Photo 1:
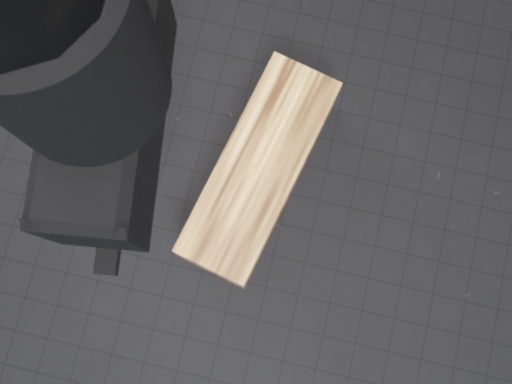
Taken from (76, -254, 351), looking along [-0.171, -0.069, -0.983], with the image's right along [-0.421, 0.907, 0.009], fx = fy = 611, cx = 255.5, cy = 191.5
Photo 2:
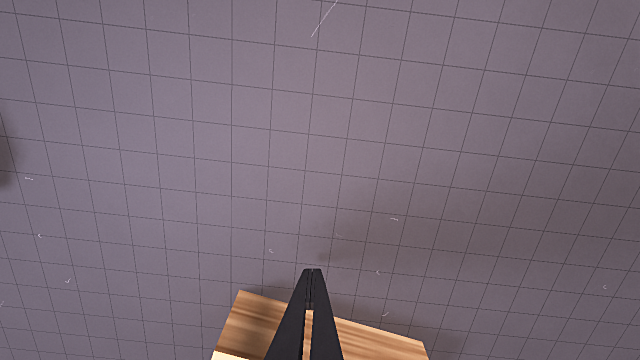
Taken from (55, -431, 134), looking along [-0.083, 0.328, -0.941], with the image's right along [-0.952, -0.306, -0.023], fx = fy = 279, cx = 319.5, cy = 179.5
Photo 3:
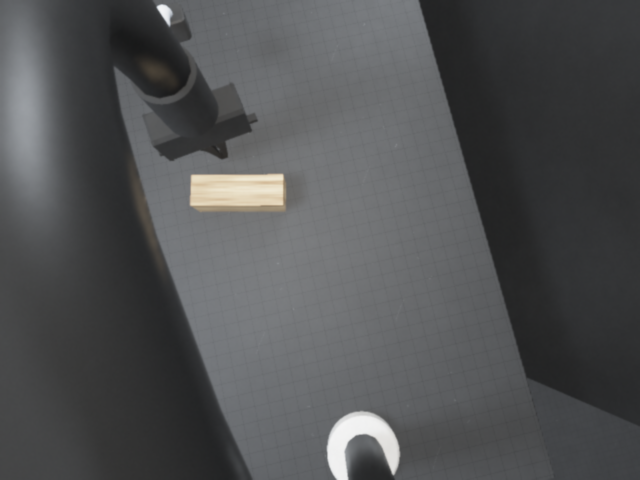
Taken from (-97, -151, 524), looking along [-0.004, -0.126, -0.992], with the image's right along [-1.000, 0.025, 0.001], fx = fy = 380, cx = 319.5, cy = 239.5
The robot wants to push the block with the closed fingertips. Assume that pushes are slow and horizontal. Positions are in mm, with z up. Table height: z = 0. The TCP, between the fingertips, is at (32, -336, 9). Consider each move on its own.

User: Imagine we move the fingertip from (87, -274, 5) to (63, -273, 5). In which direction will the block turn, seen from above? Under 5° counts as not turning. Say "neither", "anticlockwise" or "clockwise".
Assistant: neither

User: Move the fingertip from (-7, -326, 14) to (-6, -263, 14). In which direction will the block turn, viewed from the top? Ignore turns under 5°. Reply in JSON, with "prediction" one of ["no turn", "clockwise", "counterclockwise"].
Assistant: {"prediction": "clockwise"}
